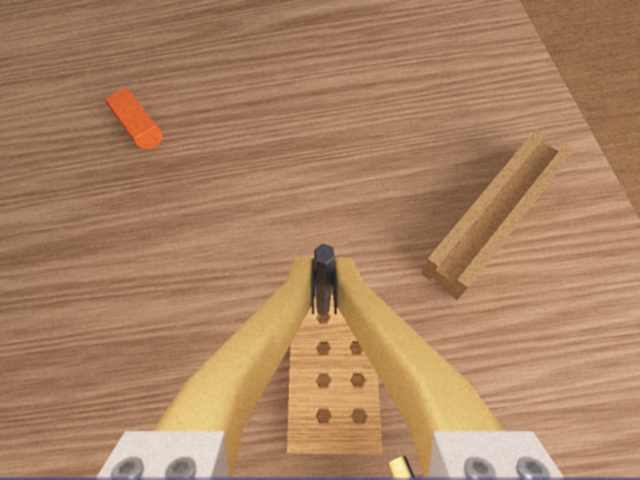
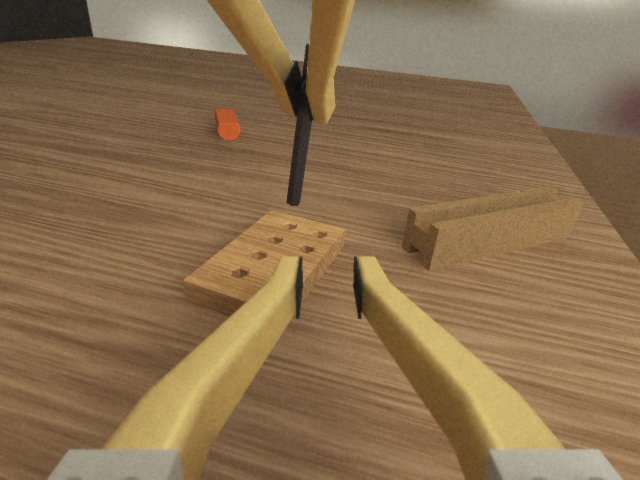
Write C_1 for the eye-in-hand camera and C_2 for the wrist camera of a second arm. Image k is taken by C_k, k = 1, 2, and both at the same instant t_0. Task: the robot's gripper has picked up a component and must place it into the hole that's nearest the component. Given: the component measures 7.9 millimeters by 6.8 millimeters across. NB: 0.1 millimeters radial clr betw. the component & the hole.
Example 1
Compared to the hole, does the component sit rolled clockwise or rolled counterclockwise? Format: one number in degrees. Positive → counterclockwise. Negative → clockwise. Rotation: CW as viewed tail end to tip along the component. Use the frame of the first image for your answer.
-20
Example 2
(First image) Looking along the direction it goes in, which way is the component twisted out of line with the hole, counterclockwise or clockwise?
It's twisted 20° clockwise out of line.
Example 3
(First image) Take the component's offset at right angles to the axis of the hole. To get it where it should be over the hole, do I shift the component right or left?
left
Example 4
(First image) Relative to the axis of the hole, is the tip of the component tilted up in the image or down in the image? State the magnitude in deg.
0°
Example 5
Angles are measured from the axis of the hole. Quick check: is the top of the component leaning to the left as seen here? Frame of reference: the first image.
No.
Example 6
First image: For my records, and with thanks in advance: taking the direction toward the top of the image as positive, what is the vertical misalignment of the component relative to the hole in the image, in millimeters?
+1.1 mm
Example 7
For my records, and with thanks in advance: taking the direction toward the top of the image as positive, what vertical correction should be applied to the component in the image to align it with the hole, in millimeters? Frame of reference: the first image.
-1.1 mm
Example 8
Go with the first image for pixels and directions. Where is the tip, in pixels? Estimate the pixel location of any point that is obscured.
(322, 309)
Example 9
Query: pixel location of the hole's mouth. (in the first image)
(322, 316)
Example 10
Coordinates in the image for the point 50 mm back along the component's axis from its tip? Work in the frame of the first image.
(323, 280)
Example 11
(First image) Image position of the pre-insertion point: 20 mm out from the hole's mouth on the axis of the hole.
(319, 308)
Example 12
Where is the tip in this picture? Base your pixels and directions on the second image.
(293, 203)
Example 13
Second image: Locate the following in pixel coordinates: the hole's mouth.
(289, 225)
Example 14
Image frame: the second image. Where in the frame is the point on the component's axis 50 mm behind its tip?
(305, 113)
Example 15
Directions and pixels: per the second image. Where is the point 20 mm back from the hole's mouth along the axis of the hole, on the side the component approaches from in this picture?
(290, 193)
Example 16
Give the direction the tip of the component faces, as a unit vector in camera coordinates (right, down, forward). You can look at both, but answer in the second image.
[-0.16, 0.83, 0.53]
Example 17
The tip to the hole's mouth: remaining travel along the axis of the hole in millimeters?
13.9 mm
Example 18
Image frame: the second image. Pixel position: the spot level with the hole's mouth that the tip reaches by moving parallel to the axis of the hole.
(292, 225)
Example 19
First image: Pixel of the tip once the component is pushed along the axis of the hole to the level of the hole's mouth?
(324, 314)
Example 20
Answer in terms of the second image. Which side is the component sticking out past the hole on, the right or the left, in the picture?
right
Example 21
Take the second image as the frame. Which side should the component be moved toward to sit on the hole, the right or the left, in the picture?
left
